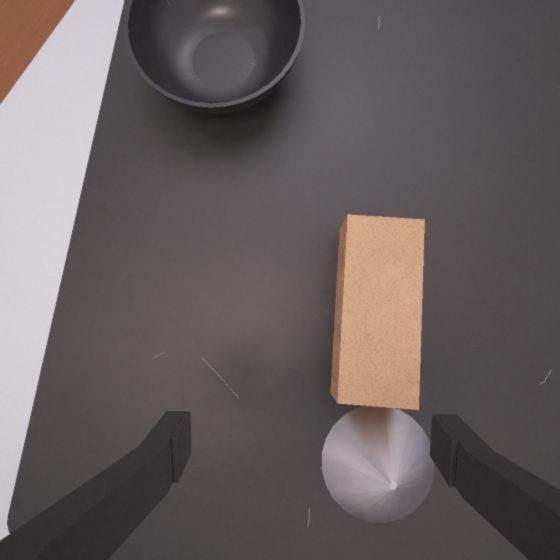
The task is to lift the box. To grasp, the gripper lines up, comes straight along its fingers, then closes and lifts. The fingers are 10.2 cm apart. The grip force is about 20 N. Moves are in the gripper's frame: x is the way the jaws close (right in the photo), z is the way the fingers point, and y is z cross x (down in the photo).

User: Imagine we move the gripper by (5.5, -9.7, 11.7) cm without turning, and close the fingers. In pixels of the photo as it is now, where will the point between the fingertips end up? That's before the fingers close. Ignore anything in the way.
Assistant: (382, 211)

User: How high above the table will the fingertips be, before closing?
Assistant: 3.8 cm

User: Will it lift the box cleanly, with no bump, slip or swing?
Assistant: Yes

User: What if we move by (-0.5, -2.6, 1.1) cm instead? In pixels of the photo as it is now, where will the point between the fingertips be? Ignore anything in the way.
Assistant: (297, 365)

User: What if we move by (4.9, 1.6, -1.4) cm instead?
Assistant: (434, 489)

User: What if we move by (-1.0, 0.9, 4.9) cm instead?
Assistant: (286, 401)

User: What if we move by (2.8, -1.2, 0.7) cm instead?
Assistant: (373, 400)
